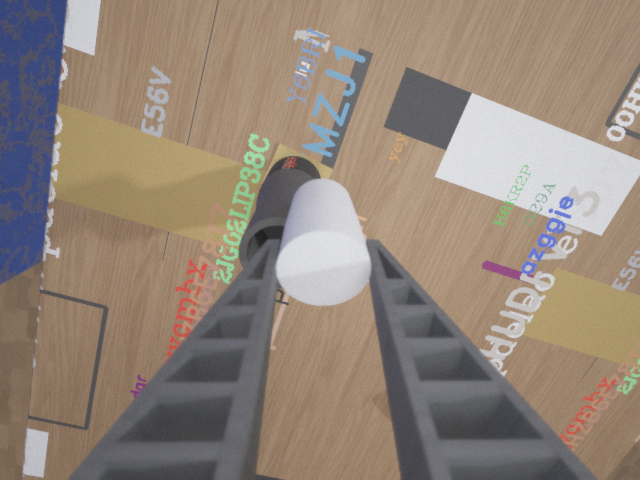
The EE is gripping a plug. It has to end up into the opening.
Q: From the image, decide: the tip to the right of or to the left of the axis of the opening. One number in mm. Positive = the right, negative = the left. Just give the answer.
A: +14
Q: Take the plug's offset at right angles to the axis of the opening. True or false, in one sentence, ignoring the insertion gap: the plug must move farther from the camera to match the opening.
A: True, it must move farther from the camera.
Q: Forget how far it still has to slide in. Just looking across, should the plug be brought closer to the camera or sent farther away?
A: farther away
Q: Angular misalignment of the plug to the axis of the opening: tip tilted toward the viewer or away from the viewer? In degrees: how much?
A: toward, 10°
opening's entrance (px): [278, 255]
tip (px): [321, 206]
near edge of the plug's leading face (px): [326, 178]
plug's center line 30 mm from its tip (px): [323, 252]
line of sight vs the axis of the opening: 27°
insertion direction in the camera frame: [-0.01, -0.40, 0.92]
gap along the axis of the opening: 2 mm
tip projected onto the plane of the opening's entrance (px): [321, 204]
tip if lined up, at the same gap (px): [277, 257]
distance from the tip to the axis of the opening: 27 mm
